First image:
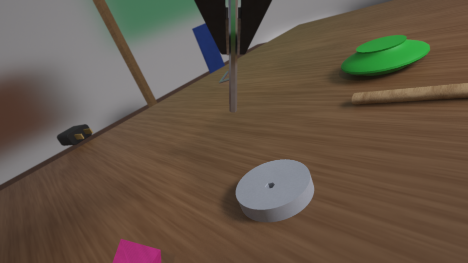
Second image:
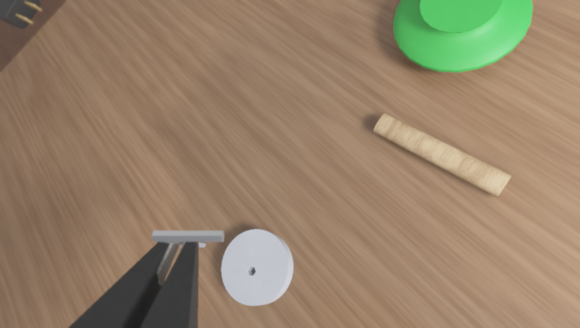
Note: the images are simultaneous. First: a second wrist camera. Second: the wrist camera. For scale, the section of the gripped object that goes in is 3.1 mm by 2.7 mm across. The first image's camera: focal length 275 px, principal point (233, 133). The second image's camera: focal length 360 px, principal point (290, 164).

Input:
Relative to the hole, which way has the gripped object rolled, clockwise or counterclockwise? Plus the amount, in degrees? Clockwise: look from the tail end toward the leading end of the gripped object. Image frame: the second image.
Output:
Unclear from this view: probably between 9° clockwise and 24° counterclockwise. A closer look or another angle would help.
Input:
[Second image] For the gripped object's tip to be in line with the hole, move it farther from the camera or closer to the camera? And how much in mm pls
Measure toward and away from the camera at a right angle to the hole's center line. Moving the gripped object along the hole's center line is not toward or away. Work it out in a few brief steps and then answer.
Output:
The second image: leading end at (202, 243), hole at (251, 271)
The first image: leading end at (233, 111), hole at (269, 185)
Let g be the gap along the axis, d the offset away from the second image's camera, and s the offset downward in the second image
s ≈ -7.8 mm
In the second image it looks 19.3 mm out along the axis: 0.44 g + 0.89 d + 0.05 s = 19.3
In the first image it looks 32.5 mm out along the axis: 0.81 g + 0.14 d - 0.57 s = 32.5
Solving: g = 33.7 mm, d = 5.5 mm
=> Closer, 5.5 mm
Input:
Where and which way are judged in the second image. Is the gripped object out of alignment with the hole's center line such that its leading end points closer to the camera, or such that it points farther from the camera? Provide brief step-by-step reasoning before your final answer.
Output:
If it were straight, the gripped object would be seen about 34° from end-on
It's seen about 14° from end-on
Its tail end leans 34 - 14 = 20° closer to the camera, so its leading end points farther from the camera
=> Farther
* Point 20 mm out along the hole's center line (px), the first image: (254, 146)
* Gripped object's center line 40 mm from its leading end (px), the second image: (167, 237)
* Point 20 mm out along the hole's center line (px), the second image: (229, 269)
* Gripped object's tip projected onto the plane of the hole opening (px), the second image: (244, 251)
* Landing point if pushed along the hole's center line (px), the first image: (259, 176)
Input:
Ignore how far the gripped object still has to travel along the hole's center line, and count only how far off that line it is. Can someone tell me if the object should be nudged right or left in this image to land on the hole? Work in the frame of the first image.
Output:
It should be nudged right.
